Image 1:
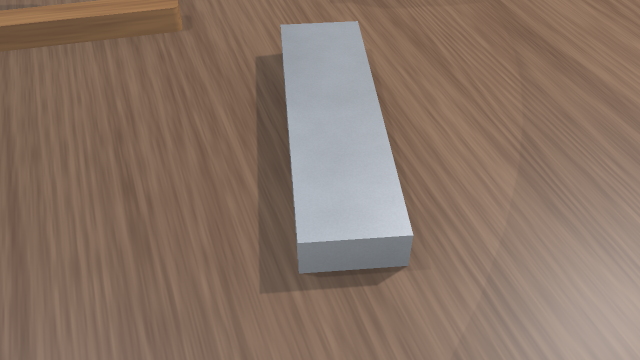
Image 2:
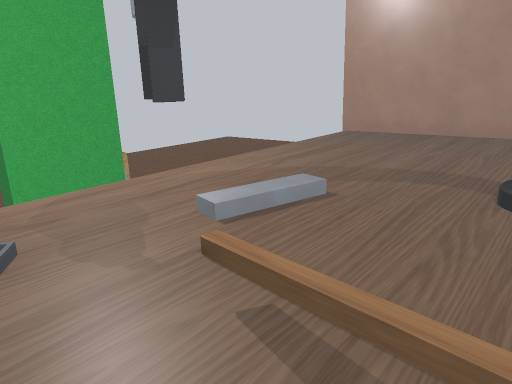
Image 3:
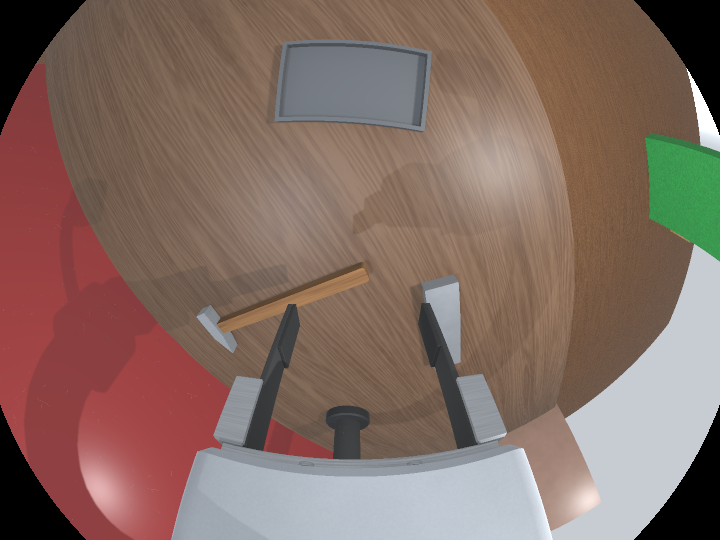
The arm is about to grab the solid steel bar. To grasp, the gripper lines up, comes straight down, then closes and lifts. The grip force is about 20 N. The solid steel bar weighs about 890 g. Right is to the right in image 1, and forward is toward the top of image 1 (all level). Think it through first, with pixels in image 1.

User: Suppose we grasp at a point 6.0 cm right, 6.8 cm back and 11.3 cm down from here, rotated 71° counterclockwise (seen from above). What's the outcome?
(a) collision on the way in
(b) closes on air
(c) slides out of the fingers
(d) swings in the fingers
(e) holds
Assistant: Open fingertips: (228, 85) and (308, 15)
Their height above the table: 0.8 cm
Way in: clear.
The fingers overlap it by 1.0 cm from their tips.
They meet a corner or a slope.
That's too steep for friction to hold.
Answer: c
